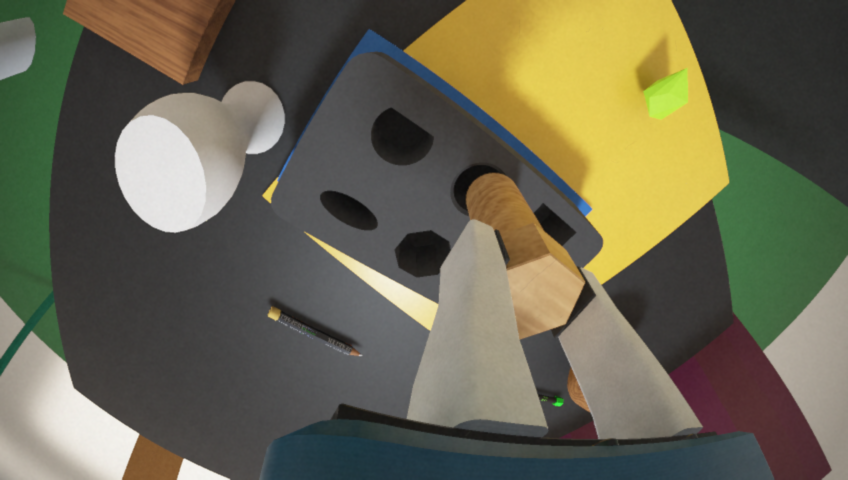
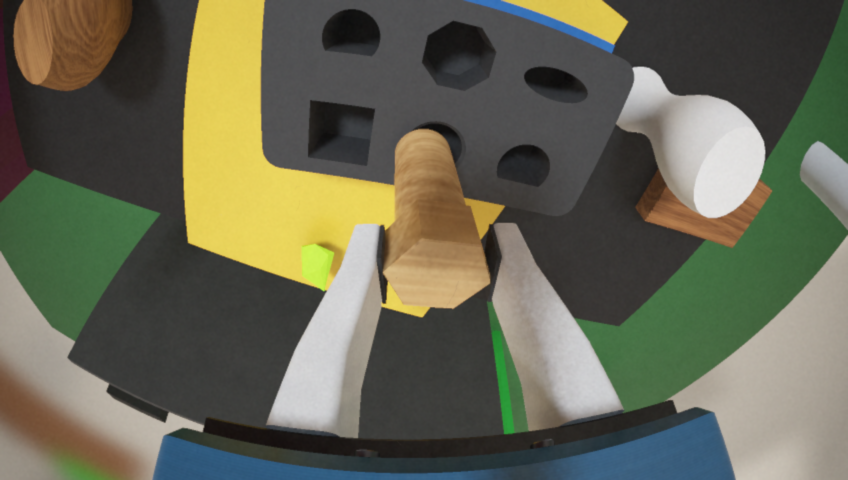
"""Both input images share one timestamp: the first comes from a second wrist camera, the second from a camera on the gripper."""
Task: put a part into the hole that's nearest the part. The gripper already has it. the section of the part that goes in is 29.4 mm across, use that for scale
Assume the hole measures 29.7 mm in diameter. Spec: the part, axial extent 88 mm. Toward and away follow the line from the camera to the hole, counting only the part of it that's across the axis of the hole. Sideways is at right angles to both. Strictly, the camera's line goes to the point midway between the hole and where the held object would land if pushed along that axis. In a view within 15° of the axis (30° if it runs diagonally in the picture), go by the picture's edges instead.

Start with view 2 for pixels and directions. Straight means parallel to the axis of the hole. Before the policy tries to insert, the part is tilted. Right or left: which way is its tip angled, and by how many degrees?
Left, 4 degrees
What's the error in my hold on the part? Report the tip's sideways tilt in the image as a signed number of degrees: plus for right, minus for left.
-4°
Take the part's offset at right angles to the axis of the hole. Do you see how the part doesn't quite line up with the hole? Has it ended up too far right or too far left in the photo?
It's ended up too far left.
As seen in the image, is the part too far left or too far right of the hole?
Too far left
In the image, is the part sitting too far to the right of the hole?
No
